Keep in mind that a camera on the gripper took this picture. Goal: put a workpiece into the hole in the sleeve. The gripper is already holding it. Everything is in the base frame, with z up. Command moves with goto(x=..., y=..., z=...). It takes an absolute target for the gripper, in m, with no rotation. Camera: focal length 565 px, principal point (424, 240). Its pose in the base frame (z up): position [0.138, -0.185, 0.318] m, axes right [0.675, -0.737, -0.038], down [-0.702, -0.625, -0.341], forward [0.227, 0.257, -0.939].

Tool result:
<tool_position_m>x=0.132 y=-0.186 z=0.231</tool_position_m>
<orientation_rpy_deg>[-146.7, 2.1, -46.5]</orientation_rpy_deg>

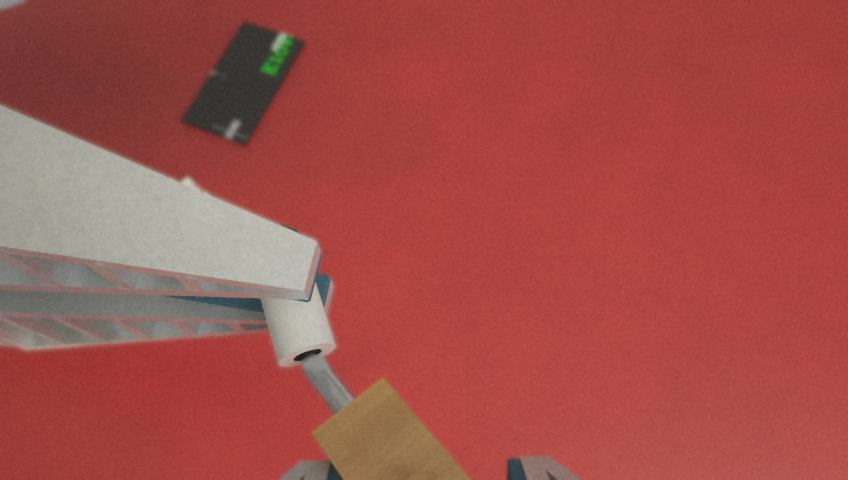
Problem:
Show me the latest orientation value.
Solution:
[-146.7, 2.1, -46.5]
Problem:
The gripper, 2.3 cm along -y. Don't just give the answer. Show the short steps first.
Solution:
Now at x=0.132 y=-0.186 z=0.231
Move by x=0.000 y=-0.023 z=0.000
x: 0.132 + 0.000 = 0.132
y: -0.186 - 0.023 = -0.209
z: 0.231 + 0.000 = 0.231
Answer: goto(x=0.132, y=-0.209, z=0.231)
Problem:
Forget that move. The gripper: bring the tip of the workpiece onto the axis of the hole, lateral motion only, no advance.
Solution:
goto(x=0.132, y=-0.186, z=0.231)
